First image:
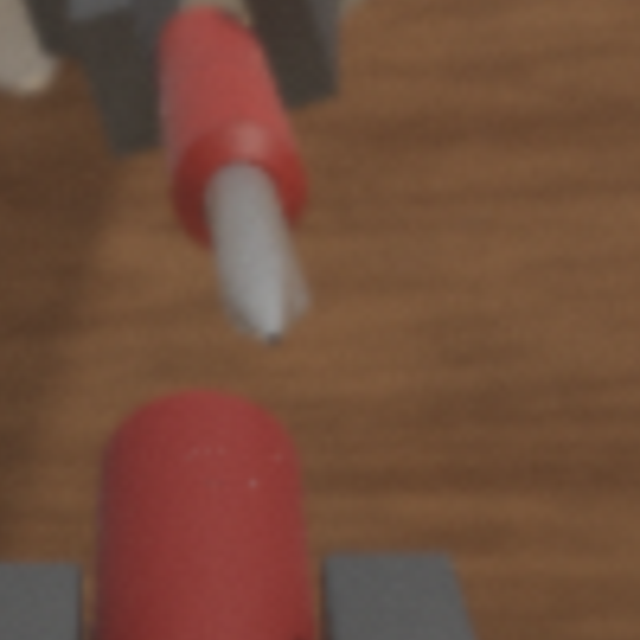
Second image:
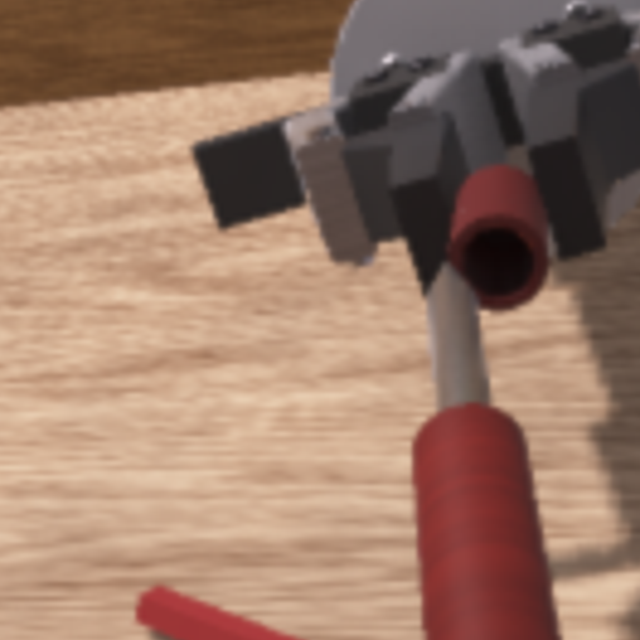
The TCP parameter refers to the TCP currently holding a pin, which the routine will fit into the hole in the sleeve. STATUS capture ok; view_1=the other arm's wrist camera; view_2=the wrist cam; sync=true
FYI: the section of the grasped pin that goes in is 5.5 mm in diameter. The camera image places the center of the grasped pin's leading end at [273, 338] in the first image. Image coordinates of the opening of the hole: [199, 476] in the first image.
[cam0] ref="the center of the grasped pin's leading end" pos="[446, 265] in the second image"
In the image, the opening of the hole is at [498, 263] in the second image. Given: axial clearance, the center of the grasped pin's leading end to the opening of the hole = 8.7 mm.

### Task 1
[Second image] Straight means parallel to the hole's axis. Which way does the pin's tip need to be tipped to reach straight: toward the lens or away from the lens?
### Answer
Away from the lens, by 12°.
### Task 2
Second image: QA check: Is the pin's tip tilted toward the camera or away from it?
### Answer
The tip is tilted 12° toward the camera.
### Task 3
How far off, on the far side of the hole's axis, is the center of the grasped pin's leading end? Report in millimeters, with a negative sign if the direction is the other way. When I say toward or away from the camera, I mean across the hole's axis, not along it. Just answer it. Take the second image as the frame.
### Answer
-2
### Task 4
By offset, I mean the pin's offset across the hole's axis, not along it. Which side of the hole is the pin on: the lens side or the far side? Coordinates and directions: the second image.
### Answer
the lens side
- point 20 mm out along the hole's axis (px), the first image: [195, 298]
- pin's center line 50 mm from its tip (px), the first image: [228, 148]
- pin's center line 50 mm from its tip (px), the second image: [481, 550]
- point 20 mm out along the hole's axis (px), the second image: [496, 316]
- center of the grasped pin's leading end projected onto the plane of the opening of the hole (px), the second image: [449, 244]
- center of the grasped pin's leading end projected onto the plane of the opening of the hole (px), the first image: [280, 420]
